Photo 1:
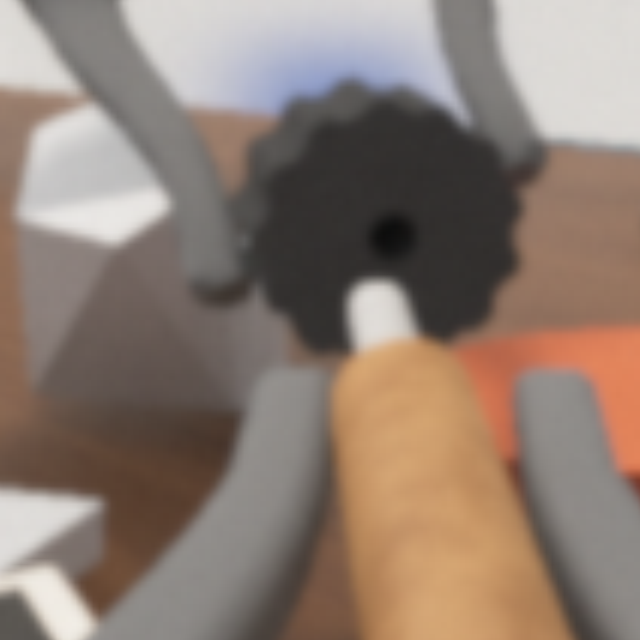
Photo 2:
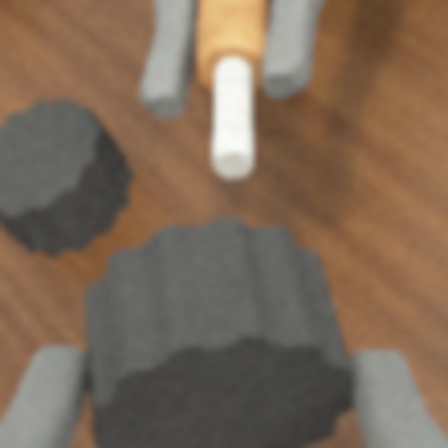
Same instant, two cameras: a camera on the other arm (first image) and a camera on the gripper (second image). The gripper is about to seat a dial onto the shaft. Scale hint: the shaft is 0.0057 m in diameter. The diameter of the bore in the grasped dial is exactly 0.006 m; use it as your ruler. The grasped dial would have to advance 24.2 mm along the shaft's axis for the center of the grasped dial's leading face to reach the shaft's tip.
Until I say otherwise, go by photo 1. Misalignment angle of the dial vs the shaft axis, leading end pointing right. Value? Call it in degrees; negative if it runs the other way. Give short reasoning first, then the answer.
Leading end at (392, 237)
10 mm back along its center line: (373, 217)
If it were straight, that would be at (384, 212)
The difference has a component of 12.4 px left
At about 8.15 px/mm, that's 12.4 / 8.15 = 1.5 mm
Its tail end leans asin(1.5 / 10) = 9° that way, so its leading end points right
=> 9

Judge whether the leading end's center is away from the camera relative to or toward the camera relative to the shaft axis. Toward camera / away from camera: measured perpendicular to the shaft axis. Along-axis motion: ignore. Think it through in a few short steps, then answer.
Photo 1: leading end at (392, 237), shaft at (377, 309)
Photo 2: leading end at (206, 299), shaft at (233, 164)
Let g be the gap along the axis, d the offset away from photo 1's camera, and s the offset to the right in photo 1
s ≈ 3.7 mm
In photo 1 it looks 7.5 mm out along the axis: 0.37 g - 0.93 d + 0.03 s = 7.5
In photo 2 it looks 18.3 mm out along the axis: 0.7 g + 0.71 d + 0.06 s = 18.3
Solving: g = 24.1 mm, d = 1.7 mm
=> away

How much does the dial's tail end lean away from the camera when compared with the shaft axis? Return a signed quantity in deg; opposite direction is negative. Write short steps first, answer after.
Leading end at (392, 237)
10 mm back along its center line: (373, 217)
If it were straight, that would be at (384, 212)
The difference has a component of 1.5 px away from the camera
At about 7.72 px/mm, that's 1.5 / 7.72 = 0.2 mm
Its tail end leans asin(0.2 / 10) = 1° that way, so its leading end points toward the camera
=> 1

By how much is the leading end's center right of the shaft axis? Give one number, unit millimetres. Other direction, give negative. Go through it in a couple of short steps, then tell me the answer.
Leading end at (392, 237), shaft at (377, 309)
Gap along the axis ≈ 24.2 mm
Pushed straight on, it lands at (418, 313)
Its miss has a component of 37.7 px right
Scale that way ≈ 10.07 px/mm
Offset = 37.7 / 10.07 = 3.7 mm
=> 3.7
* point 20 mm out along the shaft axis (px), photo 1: (360, 245)
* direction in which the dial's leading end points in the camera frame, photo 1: [0.29, 0.20, -0.94]
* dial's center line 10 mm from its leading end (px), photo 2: (216, 361)
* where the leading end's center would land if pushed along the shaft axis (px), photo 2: (209, 173)

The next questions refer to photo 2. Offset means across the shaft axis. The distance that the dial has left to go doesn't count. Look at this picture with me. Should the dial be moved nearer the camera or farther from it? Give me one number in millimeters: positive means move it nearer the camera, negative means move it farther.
+2.1 mm

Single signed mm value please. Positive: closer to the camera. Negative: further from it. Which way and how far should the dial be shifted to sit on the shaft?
2.1
